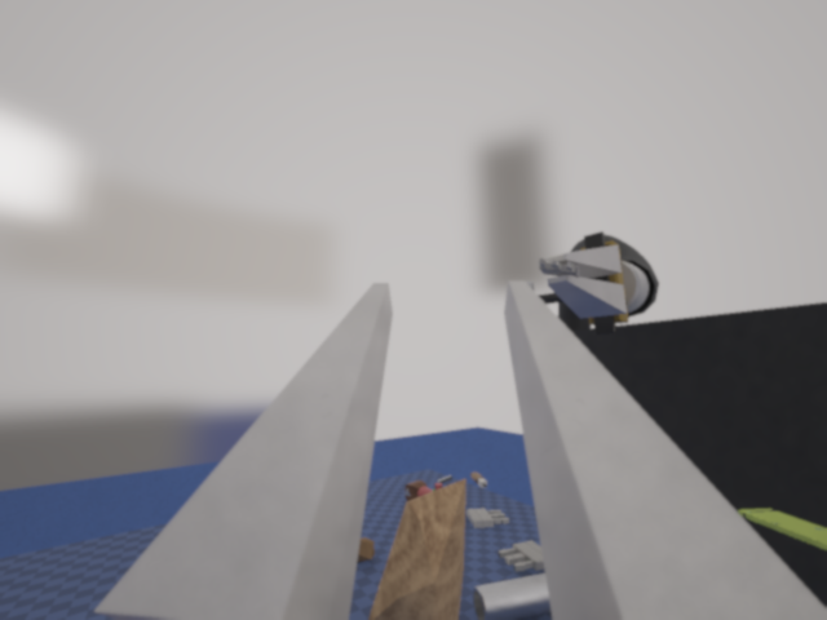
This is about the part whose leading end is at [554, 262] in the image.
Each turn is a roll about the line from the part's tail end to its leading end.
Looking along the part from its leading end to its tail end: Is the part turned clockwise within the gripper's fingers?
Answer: Yes
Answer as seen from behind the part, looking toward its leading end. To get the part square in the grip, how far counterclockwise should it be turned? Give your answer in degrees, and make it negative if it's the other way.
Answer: -18
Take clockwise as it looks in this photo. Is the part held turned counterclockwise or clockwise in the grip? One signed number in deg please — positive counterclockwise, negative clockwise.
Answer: -18
